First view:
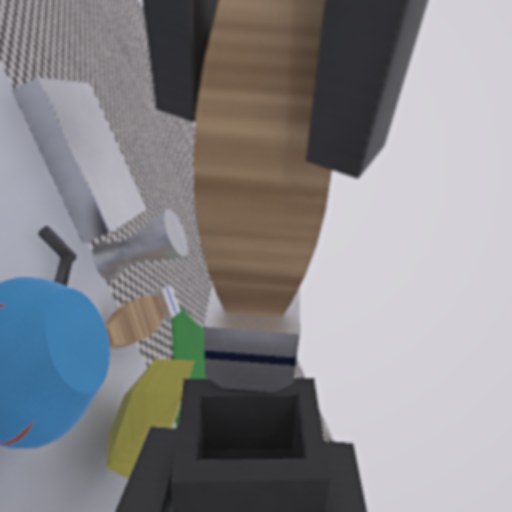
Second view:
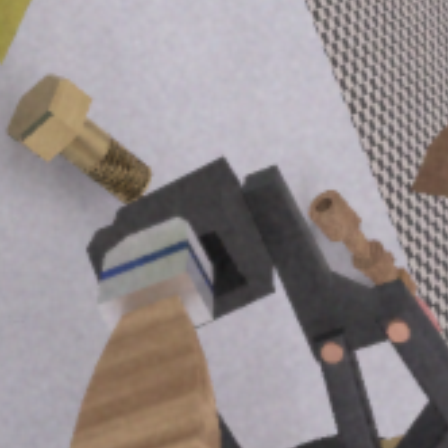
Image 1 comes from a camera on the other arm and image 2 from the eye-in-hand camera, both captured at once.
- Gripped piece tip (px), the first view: (250, 375)
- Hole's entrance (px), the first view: (250, 424)
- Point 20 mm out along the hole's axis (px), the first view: (254, 354)
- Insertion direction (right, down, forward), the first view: [-0.05, 0.88, 0.46]
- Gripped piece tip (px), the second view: (160, 240)
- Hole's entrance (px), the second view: (187, 278)
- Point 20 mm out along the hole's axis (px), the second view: (180, 340)
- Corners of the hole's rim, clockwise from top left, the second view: (128, 273), (213, 231), (246, 284), (162, 324)
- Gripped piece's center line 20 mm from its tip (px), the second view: (155, 305)
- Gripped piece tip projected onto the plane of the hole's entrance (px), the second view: (160, 237)
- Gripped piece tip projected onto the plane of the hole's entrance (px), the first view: (249, 379)
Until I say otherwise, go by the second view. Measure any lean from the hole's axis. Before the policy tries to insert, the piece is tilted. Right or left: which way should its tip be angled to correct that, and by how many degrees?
Right, 3 degrees
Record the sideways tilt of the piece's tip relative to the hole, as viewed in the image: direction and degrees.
Left, 3°
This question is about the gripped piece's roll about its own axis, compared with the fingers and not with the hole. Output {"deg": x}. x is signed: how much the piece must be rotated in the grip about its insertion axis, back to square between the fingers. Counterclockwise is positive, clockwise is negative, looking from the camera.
{"deg": -27}
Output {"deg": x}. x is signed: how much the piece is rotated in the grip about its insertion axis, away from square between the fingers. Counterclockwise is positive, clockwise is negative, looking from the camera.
{"deg": 27}
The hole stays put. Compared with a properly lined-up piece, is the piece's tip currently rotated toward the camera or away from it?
The tip is rotated 4° toward the camera.
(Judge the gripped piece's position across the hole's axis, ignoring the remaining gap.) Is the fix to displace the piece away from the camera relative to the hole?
Yes
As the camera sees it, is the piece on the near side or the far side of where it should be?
the near side
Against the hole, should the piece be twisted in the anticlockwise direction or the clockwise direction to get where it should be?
anticlockwise
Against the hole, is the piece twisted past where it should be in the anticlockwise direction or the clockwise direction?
clockwise
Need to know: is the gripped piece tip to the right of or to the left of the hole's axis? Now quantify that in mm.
6.7 mm left
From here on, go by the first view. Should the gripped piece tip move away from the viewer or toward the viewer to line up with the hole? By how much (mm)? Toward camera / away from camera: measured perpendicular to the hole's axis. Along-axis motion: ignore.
10.8 mm toward
